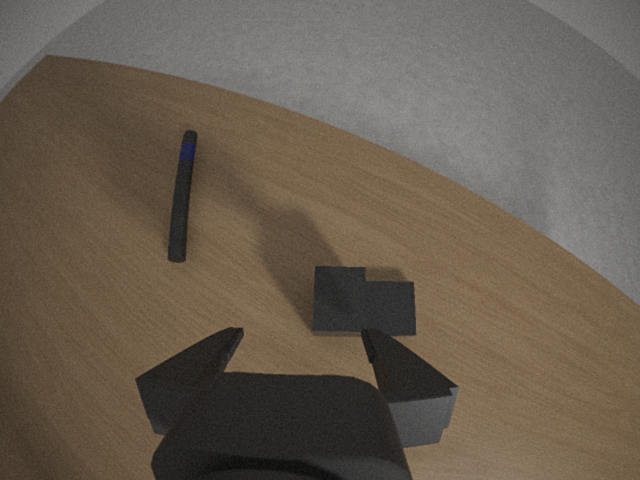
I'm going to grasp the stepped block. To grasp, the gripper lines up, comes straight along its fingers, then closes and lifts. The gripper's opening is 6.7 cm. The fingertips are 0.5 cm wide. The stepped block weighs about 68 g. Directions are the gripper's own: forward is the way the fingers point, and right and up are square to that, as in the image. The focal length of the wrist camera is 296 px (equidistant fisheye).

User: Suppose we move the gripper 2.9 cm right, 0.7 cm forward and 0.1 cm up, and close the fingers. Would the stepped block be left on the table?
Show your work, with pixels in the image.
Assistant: Open fingertips: (295, 326) and (407, 324)
Their height above the table: 4.9 cm
Way in: clear.
Between the pads: nothing. They close 0.5 cm short of it.
Answer: Yes.

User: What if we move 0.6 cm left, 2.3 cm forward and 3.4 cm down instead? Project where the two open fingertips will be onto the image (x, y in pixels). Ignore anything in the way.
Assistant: (247, 360) and (345, 362)

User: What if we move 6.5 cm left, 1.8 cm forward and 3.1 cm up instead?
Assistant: (156, 269) and (251, 272)

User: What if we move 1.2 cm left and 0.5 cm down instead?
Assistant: (225, 338) and (340, 341)

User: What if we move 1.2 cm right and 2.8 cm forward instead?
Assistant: (271, 314) and (373, 314)
